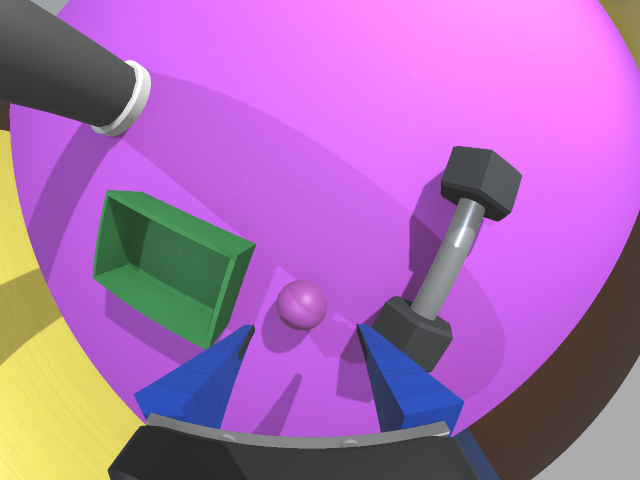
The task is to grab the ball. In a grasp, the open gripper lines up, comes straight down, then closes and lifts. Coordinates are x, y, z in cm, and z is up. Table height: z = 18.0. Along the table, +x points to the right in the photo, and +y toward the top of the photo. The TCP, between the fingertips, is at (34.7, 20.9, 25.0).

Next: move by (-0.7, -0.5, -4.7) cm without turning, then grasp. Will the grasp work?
Yes

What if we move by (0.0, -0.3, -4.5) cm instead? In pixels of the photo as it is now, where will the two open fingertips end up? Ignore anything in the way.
(268, 305) and (348, 304)

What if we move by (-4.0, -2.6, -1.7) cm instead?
(213, 343) and (296, 347)

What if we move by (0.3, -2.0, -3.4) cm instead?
(271, 331) and (353, 330)

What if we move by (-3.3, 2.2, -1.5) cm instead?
(212, 286) and (304, 287)

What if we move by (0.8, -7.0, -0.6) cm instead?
(276, 400) and (360, 399)

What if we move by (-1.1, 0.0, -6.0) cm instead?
(259, 296) and (333, 295)

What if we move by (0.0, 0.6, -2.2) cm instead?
(261, 307) and (352, 306)
